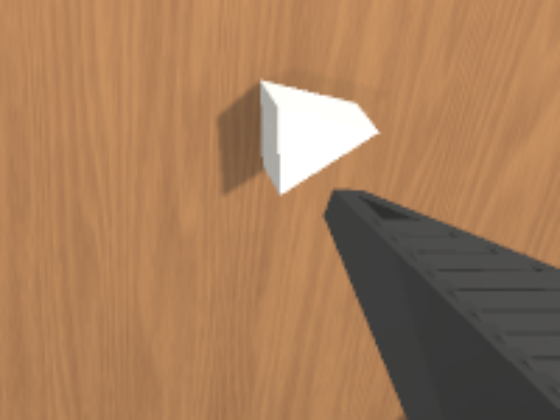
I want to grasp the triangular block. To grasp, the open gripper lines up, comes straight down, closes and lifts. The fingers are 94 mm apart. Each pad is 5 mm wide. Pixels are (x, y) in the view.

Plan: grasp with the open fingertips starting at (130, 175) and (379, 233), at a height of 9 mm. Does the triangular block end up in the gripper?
No.
